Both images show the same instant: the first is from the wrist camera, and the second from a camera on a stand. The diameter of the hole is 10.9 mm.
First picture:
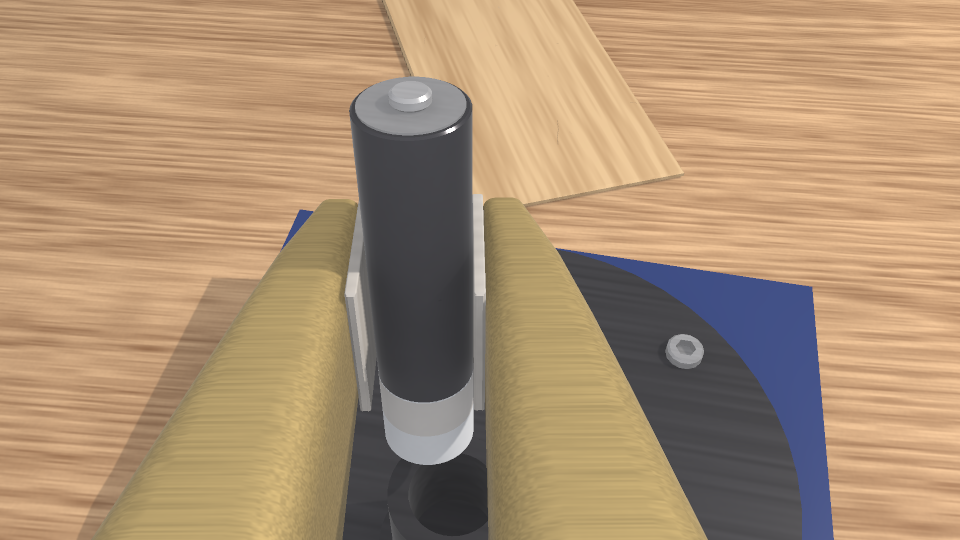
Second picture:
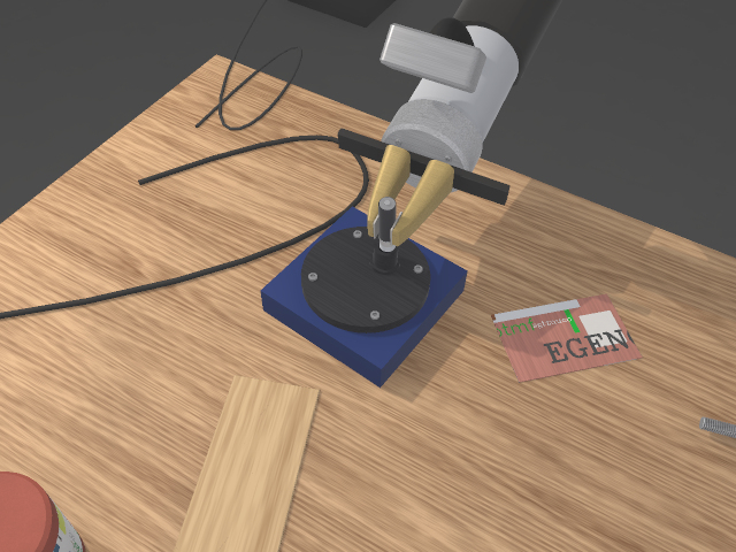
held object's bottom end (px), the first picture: (429, 430)
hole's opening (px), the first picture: (453, 493)
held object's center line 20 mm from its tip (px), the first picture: (422, 308)
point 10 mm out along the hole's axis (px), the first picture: (452, 453)
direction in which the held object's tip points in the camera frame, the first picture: [0.01, 0.75, 0.66]
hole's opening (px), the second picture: (386, 246)
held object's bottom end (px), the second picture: (387, 245)
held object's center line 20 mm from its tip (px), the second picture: (387, 227)
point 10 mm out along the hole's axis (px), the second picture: (386, 235)
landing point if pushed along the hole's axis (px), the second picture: (387, 252)
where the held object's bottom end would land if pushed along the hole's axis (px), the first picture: (430, 458)
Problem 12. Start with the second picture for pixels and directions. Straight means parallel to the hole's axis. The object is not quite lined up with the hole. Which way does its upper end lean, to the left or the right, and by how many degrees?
To the left, 2°
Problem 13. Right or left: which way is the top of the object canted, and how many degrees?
Left, 2 degrees
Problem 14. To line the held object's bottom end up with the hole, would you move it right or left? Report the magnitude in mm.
1 mm left
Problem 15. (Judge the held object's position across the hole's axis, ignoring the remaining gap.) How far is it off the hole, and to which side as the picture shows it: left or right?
1 mm to the right
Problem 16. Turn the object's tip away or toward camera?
toward
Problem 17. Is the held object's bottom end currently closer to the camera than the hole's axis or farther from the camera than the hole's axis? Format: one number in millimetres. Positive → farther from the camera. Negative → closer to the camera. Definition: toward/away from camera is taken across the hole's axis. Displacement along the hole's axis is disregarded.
-5
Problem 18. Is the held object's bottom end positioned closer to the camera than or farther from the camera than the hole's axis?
closer
